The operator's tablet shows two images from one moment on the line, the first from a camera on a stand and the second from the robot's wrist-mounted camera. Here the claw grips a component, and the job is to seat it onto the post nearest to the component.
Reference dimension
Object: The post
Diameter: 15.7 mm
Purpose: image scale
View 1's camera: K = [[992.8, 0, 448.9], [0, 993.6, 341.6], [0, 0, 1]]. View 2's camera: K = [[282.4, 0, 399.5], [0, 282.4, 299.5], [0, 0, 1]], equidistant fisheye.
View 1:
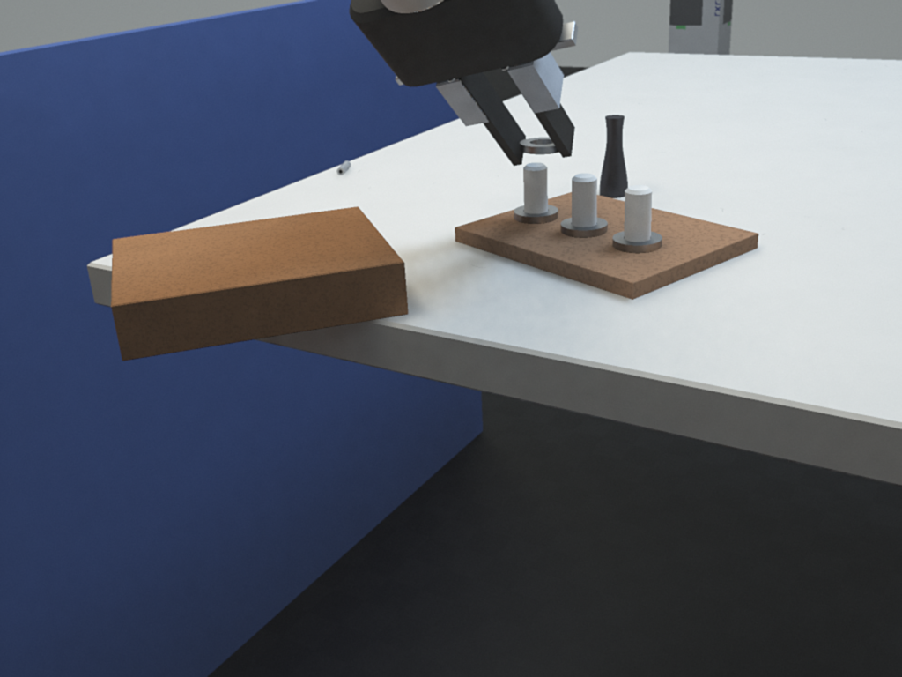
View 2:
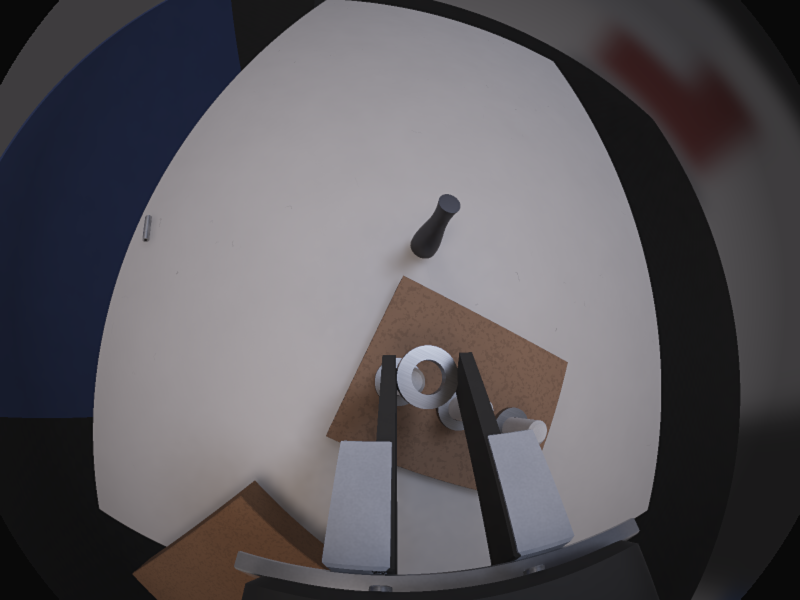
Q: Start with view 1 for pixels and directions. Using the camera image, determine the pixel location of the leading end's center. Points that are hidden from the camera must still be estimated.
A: (542, 149)
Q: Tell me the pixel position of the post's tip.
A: (535, 164)
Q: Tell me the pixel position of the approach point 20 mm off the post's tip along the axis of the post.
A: (534, 133)
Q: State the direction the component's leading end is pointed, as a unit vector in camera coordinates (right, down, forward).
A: [0.05, 0.92, 0.40]
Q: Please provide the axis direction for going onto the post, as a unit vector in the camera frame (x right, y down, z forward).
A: [0.05, 0.91, 0.41]
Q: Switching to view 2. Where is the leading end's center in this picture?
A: (425, 377)
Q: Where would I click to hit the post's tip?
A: (411, 381)
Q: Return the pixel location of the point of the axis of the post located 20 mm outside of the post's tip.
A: (422, 381)
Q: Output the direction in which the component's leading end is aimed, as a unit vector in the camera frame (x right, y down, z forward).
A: [-0.20, 0.30, 0.93]
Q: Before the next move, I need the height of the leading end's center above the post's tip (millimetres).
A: 9.7
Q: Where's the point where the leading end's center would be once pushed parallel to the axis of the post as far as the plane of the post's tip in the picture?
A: (420, 378)
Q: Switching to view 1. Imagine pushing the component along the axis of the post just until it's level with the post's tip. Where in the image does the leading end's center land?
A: (542, 164)
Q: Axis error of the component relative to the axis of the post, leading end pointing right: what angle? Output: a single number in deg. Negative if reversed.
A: 0
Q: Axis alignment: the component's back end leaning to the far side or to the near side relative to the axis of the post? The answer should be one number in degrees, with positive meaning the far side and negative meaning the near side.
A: +1
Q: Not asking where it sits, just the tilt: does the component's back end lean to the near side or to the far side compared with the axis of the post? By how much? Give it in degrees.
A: 1° to the far side
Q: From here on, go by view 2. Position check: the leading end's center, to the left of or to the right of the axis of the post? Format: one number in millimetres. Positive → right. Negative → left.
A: +4.7
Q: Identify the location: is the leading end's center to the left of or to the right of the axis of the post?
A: Right
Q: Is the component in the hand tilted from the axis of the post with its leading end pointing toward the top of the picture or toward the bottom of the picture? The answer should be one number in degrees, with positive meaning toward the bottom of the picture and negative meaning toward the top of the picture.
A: +1
